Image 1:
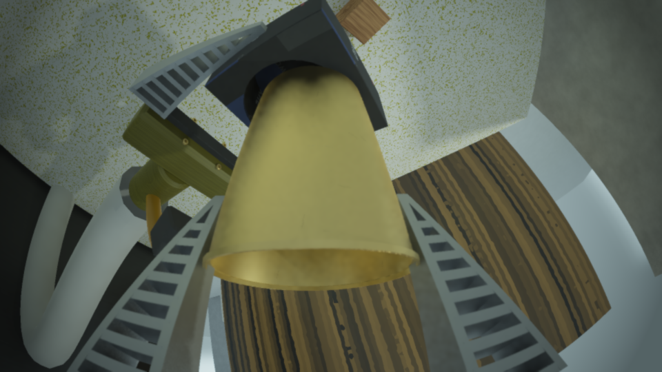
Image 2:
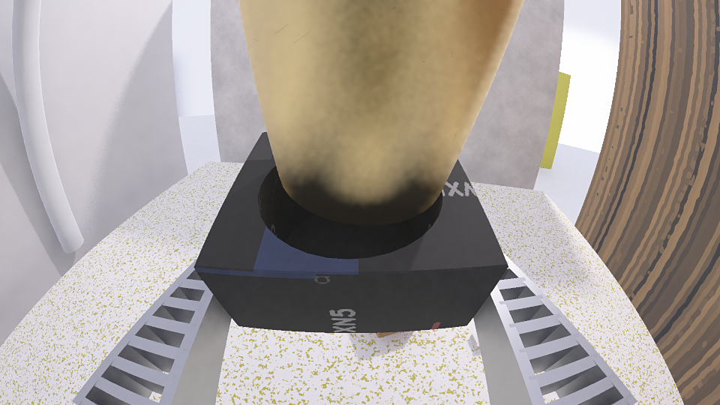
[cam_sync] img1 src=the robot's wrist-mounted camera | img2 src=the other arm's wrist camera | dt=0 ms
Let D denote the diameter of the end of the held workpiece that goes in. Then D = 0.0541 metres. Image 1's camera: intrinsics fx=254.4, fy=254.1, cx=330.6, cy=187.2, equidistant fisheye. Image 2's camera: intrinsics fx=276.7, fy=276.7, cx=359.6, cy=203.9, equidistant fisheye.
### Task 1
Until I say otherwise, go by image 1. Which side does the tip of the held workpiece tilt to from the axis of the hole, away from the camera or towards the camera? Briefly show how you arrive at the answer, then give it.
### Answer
If it were straight, the held workpiece would be seen about 37° from end-on
It's seen about 42° from end-on
Its tail end leans 42 - 37 = 5° away from the camera, so its tip points towards the camera
Answer: Towards

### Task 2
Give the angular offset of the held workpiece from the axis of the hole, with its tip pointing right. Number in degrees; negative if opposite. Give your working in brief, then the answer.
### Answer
Tip at (311, 107)
50 mm back along its center line: (310, 188)
If it were straight, that would be at (309, 183)
The difference has a component of 1.5 px right
At about 2.41 px/mm, that's 1.5 / 2.41 = 0.6 mm
Its tail end leans asin(0.6 / 50) = 1° that way, so its tip points left
Answer: -1

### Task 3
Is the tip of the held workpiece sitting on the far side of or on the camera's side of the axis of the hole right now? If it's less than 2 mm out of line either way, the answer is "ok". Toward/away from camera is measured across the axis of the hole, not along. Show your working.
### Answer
Image 1: tip at (311, 107), hole at (295, 106)
Image 2: tip at (362, 164), hole at (349, 184)
Let g be the gap along the axis, d the offset away from image 1's camera, and s the offset to the right in image 1
s ≈ 8.7 mm
In image 1 it looks -0.2 mm out along the axis: 0.61 g + 0.79 d - 0.04 s = -0.2
In image 2 it looks 6.5 mm out along the axis: 0.8 g - 0.37 d + 0.48 s = 6.5
Solving: g = 2.2 mm, d = -1.5 mm
Answer: ok
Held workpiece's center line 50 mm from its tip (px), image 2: (377, 5)
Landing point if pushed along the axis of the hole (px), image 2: (362, 169)
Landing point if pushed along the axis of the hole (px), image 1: (311, 105)
